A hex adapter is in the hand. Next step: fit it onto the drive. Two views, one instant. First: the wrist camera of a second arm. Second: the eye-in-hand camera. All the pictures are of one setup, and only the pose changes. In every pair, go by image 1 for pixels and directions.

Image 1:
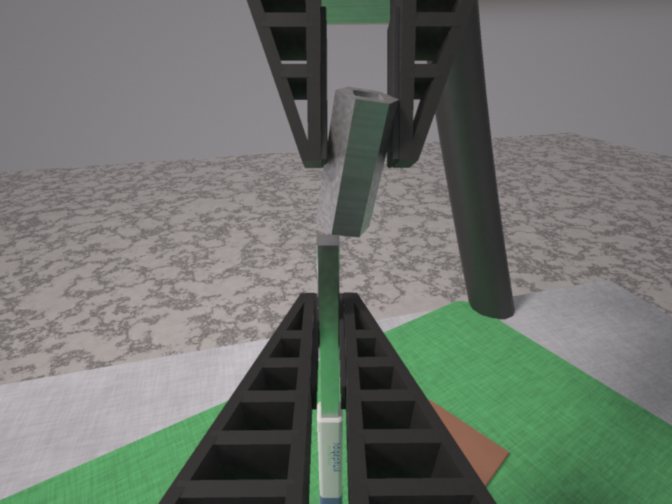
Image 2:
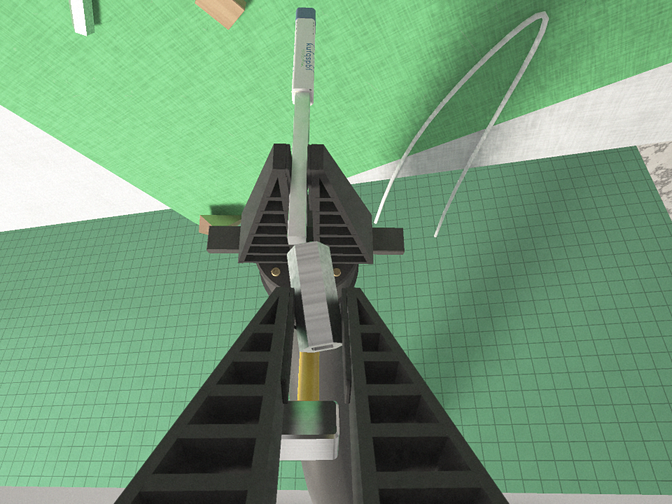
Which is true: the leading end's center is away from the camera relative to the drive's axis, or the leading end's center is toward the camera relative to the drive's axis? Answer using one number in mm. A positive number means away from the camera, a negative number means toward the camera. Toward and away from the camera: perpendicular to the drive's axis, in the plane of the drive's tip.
1.1

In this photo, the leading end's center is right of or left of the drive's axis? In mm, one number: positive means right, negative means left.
4.0

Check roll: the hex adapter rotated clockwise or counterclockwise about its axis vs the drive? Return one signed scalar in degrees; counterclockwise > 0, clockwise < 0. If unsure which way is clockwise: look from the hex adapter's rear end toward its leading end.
5
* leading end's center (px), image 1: [342, 224]
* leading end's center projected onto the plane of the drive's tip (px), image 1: [342, 237]

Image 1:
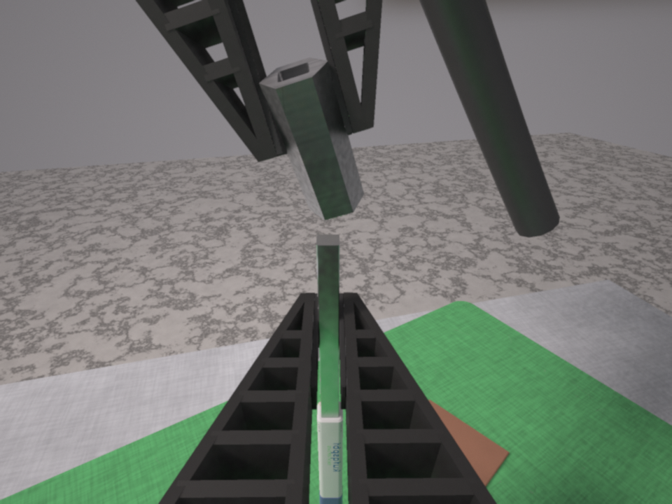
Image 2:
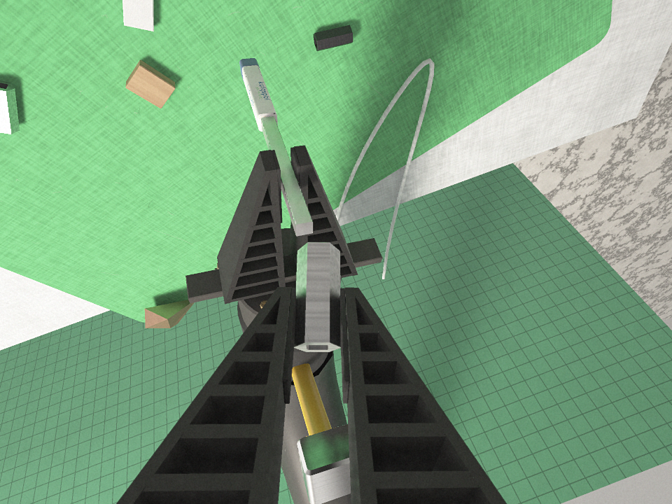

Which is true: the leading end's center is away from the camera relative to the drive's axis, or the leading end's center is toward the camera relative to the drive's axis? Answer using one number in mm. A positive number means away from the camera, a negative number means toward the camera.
-0.1

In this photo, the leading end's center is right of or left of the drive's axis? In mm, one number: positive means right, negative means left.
2.4

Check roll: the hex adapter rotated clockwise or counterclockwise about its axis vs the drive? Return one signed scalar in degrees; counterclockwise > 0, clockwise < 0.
3
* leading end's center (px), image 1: [336, 202]
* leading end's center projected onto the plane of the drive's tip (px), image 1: [336, 239]

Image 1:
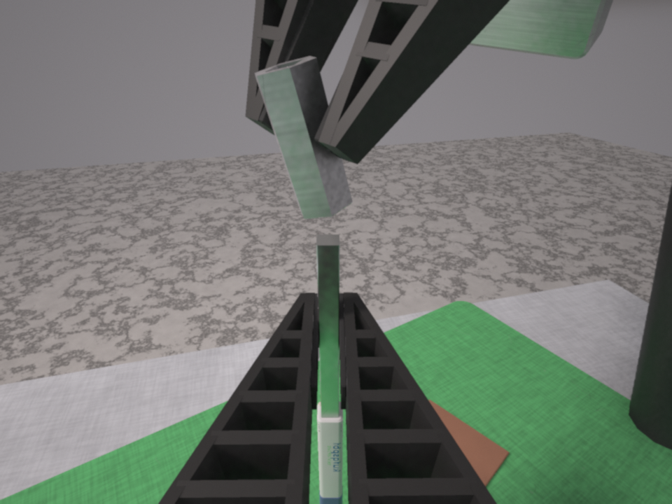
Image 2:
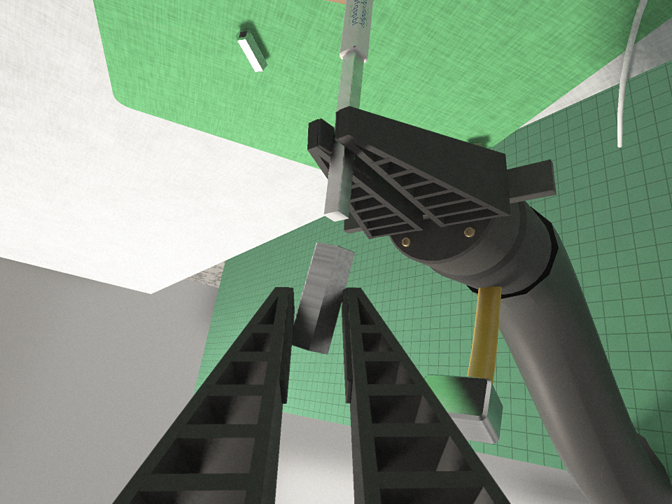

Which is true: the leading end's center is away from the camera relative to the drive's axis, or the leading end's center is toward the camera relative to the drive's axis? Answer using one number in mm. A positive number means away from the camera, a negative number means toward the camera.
-1.9

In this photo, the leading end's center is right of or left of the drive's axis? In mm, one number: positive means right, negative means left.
-0.6

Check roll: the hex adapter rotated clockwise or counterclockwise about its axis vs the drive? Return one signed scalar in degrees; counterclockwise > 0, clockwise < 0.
-16
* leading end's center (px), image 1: [325, 205]
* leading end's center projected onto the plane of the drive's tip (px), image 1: [326, 242]
